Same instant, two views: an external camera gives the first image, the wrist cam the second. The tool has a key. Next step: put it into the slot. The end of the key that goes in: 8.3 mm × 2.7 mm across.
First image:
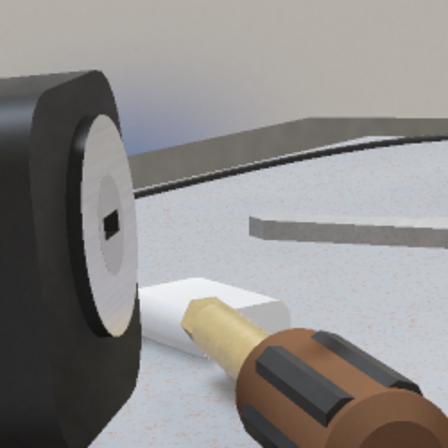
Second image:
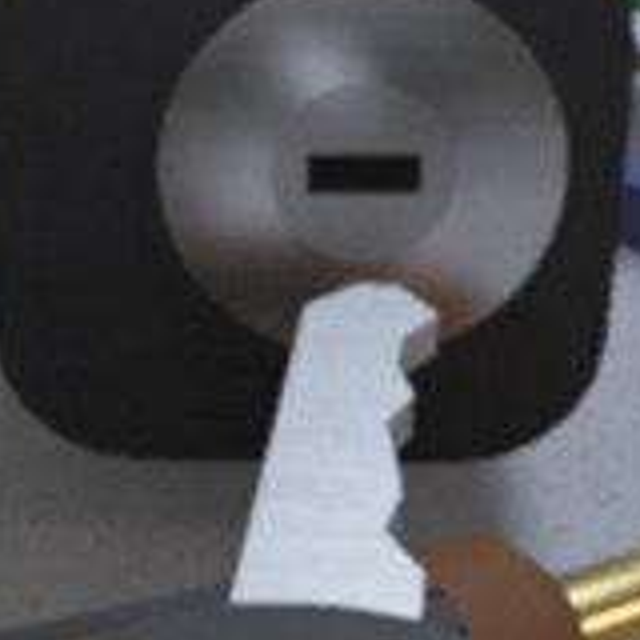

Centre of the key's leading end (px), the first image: x=251, y=223
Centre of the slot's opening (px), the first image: x=111, y=224
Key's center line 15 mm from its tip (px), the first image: x=355, y=228
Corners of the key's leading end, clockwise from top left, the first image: x=248, y=215, x=253, y=212, x=253, y=231, x=248, y=235
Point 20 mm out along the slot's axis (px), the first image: x=251, y=213
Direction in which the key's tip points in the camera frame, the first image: [-0.97, -0.02, 0.24]
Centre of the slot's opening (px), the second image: x=363, y=174
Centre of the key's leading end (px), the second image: x=377, y=304
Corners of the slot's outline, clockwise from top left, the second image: x=306, y=153, x=422, y=154, x=420, y=194, x=305, y=193
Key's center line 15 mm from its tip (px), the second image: x=354, y=451
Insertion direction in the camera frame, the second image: [0.01, -0.30, 0.95]
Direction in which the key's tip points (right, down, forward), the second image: [0.14, -0.39, 0.91]
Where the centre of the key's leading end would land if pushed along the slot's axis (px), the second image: x=363, y=192
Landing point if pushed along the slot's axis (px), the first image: x=112, y=234
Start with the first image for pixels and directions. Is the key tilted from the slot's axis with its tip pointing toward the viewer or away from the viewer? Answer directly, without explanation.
Away
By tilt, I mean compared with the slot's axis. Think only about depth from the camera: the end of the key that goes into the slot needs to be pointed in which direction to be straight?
Toward the camera
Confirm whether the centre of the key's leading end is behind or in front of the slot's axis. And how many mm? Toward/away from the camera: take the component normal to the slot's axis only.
0 mm
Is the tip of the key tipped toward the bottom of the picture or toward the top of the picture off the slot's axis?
Up
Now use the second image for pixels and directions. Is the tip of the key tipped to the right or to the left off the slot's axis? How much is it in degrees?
8 degrees right
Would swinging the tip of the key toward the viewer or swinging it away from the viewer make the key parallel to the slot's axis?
Away
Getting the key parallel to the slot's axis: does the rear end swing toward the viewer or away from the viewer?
Toward
